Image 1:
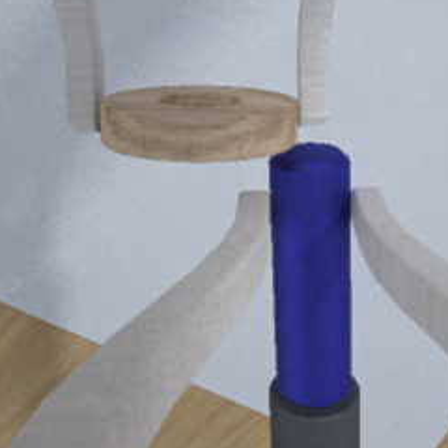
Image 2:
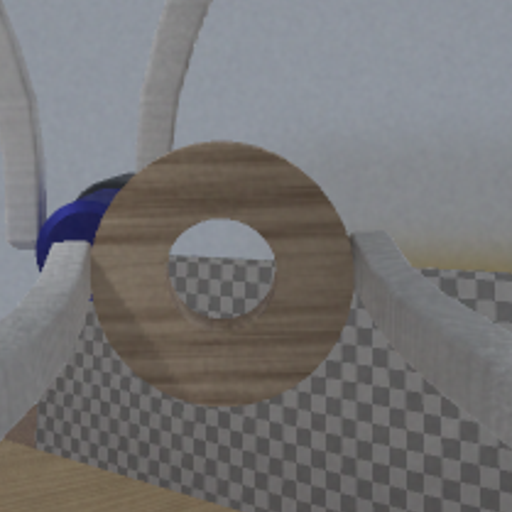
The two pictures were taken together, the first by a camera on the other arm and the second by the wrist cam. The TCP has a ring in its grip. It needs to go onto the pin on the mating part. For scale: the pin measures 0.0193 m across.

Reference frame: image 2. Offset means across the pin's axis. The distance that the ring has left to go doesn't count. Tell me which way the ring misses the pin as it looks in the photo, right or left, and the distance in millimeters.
Right, 26 millimeters
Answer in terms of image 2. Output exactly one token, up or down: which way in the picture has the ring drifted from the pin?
down
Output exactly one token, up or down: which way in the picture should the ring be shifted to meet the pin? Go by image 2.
up
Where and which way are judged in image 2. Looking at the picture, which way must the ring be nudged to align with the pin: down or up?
Up
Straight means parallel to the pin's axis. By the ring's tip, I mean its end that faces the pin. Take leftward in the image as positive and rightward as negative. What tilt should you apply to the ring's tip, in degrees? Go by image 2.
3°
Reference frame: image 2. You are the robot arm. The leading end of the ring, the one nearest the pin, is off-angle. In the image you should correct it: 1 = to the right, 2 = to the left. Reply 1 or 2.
2
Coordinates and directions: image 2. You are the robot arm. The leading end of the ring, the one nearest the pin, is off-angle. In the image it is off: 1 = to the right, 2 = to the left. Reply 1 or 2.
1
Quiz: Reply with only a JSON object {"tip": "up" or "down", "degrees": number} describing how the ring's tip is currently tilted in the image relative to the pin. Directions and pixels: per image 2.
{"tip": "up", "degrees": 4}
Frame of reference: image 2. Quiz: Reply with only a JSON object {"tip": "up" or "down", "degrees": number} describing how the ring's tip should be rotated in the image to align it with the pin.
{"tip": "down", "degrees": 4}
